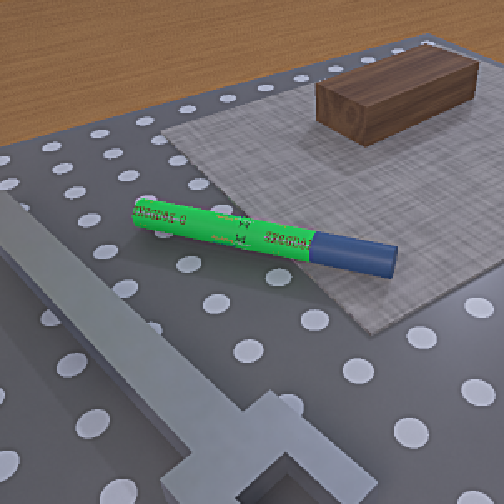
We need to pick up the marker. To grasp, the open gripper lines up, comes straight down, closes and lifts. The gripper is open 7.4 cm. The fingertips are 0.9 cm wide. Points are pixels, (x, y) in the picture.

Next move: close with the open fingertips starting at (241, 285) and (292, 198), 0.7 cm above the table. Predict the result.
It's held firmly, and lifts cleanly.
